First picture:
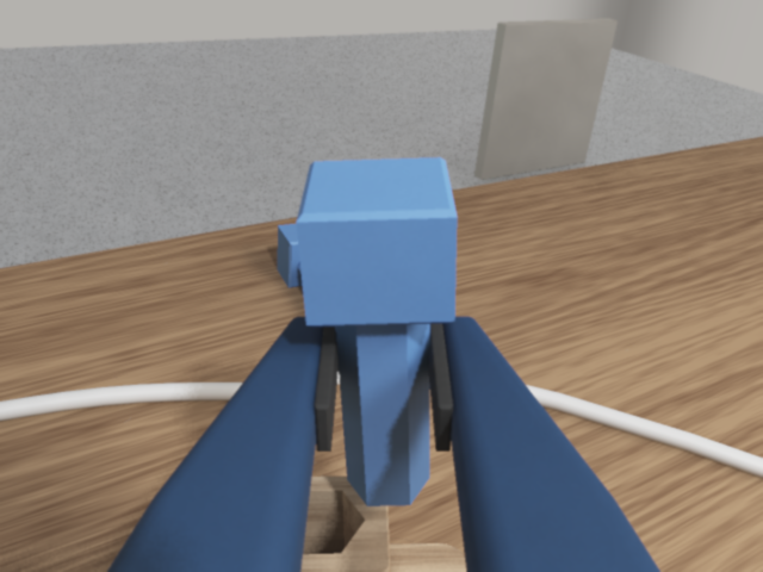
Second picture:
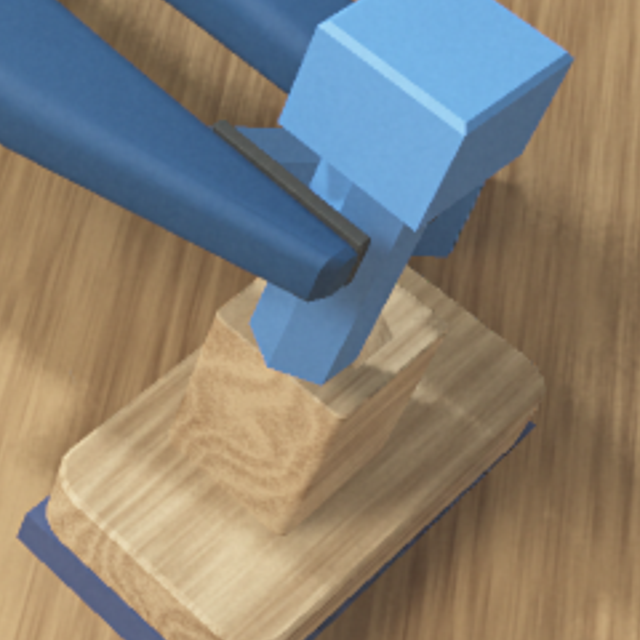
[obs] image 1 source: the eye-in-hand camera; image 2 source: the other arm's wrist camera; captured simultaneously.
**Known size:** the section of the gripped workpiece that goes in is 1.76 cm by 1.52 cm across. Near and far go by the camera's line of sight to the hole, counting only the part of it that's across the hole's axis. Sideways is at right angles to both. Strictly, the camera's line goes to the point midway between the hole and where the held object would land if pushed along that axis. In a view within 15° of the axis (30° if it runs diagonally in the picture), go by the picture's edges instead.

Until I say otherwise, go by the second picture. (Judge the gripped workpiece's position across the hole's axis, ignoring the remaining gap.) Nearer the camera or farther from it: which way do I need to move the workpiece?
Farther from it.
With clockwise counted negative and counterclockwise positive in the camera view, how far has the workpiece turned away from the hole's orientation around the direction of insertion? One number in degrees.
-2°
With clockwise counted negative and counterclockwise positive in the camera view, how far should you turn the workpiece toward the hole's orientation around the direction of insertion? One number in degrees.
+2°
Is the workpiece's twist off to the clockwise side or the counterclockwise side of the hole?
clockwise
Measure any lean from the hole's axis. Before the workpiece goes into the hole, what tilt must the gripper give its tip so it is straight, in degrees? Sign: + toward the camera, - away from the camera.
-2°
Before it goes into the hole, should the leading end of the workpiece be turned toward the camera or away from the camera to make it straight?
away
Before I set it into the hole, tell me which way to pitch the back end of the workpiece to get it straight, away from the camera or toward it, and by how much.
Toward the camera by 2°
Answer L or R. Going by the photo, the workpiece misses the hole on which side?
L
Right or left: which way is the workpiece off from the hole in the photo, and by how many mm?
Left, 3 mm
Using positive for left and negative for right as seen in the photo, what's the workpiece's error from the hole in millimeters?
+3 mm
